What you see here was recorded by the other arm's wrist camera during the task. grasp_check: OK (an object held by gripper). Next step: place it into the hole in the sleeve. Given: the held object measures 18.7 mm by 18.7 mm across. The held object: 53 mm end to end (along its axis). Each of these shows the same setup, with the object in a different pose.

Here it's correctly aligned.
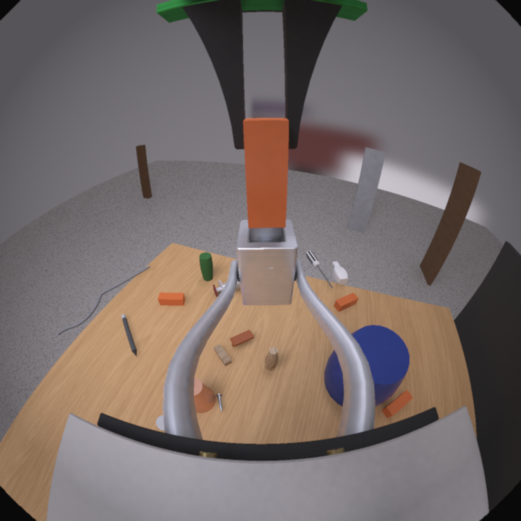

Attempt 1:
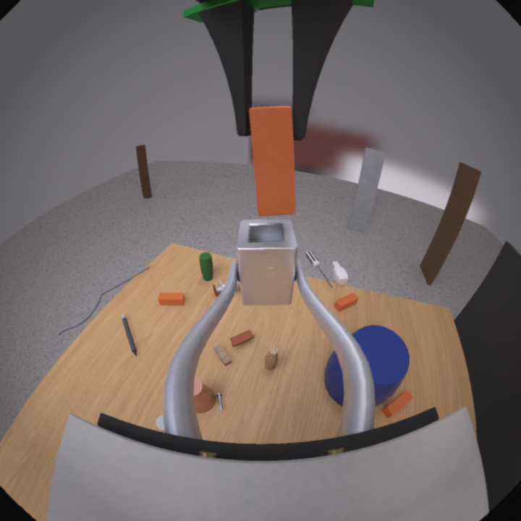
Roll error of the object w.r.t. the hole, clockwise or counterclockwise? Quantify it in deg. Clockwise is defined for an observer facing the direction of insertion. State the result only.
0 deg

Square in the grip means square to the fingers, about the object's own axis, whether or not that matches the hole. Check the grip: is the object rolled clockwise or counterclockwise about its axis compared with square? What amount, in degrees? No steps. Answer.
25 deg counterclockwise
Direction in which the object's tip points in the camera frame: [0.08, 0.86, 0.50]

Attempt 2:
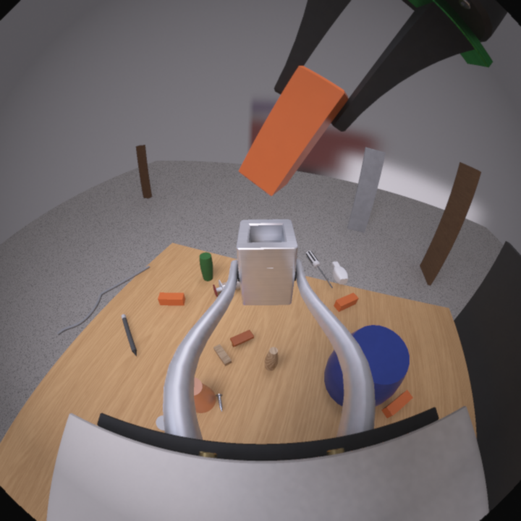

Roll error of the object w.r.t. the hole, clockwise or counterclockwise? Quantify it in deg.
26 deg clockwise

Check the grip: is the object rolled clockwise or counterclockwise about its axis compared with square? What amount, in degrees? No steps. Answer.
21 deg clockwise
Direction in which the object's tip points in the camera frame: [-0.44, 0.56, 0.70]

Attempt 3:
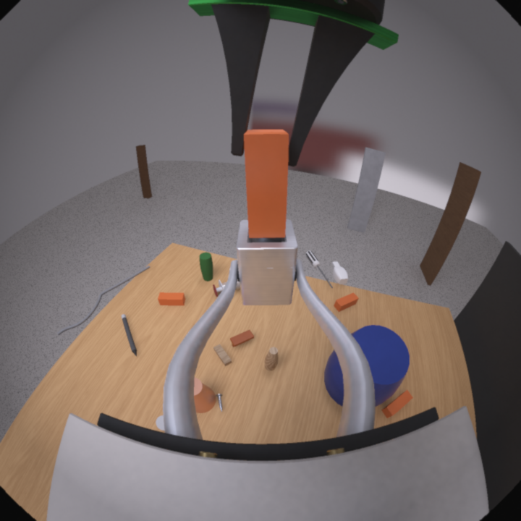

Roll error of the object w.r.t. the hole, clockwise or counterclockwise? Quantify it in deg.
0 deg

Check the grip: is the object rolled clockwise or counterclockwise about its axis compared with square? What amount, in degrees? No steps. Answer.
5 deg counterclockwise
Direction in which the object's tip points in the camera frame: [0.02, 0.80, 0.59]

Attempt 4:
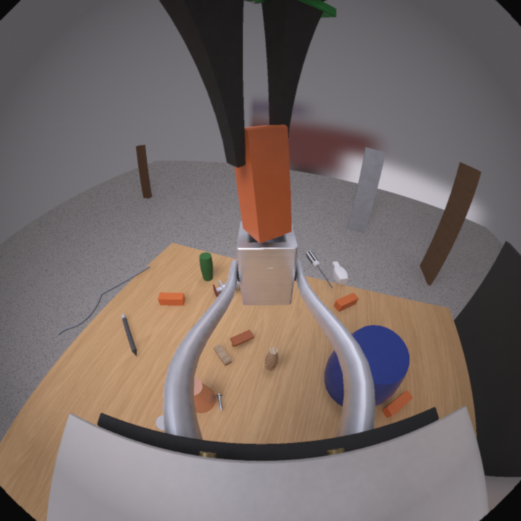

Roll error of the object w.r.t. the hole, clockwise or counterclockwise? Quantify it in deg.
29 deg counterclockwise

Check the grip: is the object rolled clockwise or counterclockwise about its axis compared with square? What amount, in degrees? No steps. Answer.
12 deg clockwise
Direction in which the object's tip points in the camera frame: [0.09, 0.82, 0.57]
